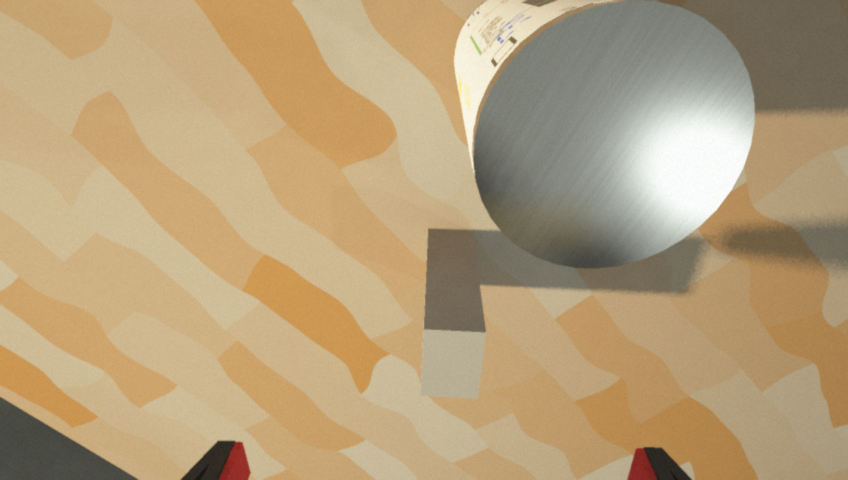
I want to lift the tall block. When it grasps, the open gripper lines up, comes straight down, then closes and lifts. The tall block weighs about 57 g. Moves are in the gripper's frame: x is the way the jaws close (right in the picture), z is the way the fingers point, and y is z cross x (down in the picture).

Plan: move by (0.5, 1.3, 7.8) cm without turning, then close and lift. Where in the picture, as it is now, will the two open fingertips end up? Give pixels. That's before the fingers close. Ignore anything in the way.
(328, 319) and (573, 321)

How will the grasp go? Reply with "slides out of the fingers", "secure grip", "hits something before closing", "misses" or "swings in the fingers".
secure grip
